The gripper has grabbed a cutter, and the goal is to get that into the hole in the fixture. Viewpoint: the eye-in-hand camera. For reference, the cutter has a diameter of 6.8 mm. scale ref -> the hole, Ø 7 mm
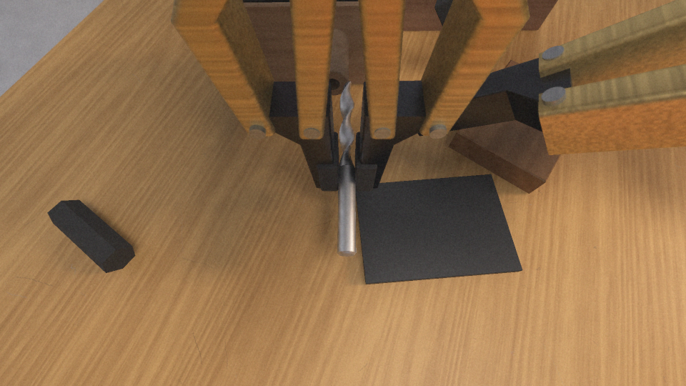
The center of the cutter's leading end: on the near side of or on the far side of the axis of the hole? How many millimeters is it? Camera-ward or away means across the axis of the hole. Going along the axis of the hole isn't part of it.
0.8 mm to the far side
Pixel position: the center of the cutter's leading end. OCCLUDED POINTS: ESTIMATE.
(347, 86)
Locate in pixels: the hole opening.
(332, 84)
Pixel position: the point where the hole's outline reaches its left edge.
(324, 84)
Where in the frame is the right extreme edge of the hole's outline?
(339, 84)
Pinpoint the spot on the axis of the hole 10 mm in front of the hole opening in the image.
(331, 101)
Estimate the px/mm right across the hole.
2.2
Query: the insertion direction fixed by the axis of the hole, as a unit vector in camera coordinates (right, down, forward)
[0.01, -0.92, 0.40]
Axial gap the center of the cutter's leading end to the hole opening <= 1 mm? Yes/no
Yes
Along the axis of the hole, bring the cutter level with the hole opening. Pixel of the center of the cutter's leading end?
(347, 85)
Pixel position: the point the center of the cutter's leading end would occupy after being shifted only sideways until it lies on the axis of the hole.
(332, 84)
